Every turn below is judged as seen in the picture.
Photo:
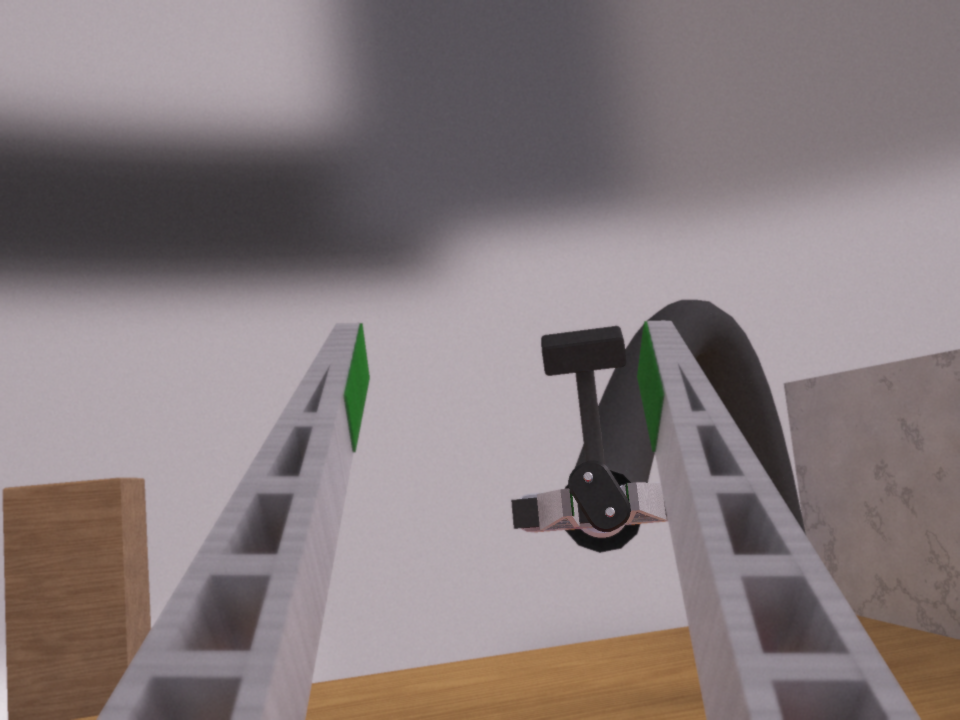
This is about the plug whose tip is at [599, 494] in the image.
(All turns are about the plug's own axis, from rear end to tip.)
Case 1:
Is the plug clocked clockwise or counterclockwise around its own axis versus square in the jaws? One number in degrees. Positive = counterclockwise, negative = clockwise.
26
